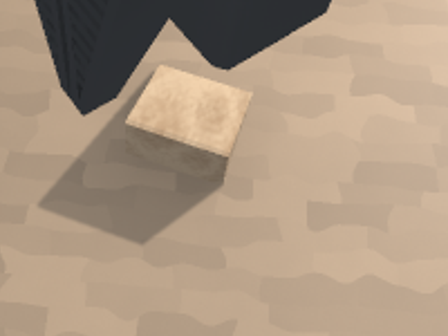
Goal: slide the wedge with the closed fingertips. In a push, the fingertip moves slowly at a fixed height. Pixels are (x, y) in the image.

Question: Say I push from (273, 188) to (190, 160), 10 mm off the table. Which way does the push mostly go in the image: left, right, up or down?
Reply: left

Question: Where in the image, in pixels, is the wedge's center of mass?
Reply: (186, 125)

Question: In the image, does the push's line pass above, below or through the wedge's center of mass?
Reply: Below it

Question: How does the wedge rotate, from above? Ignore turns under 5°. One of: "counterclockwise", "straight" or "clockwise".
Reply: clockwise
